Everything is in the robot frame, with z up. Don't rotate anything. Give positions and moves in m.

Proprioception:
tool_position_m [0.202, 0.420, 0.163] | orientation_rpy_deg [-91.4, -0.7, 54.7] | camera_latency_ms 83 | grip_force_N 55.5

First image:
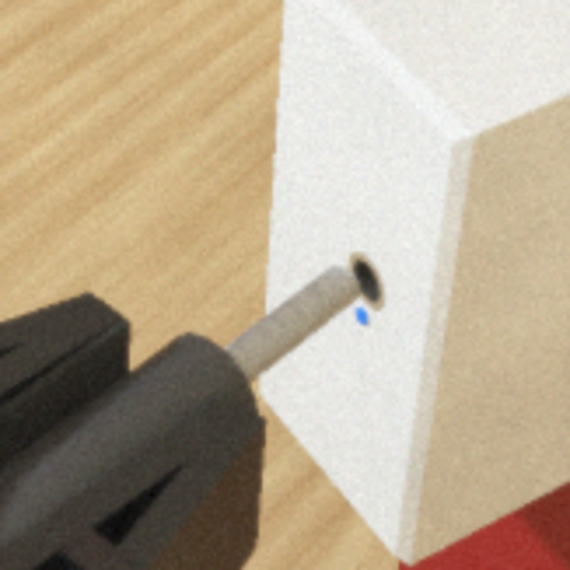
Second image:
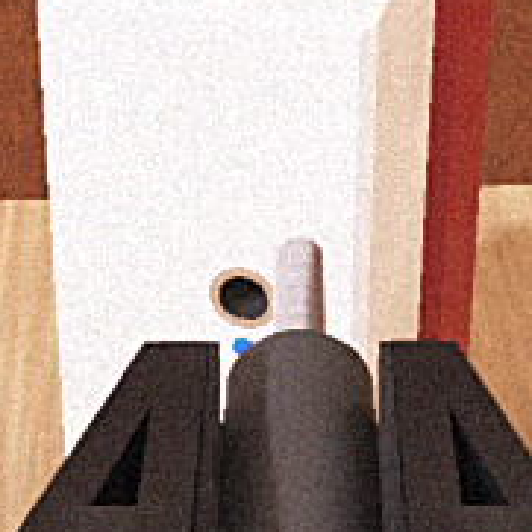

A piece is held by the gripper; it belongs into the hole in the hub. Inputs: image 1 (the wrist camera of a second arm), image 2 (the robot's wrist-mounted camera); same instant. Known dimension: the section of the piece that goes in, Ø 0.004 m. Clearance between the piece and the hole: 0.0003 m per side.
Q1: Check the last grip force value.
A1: 55.5 N

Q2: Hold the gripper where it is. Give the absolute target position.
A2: [0.202, 0.420, 0.163]
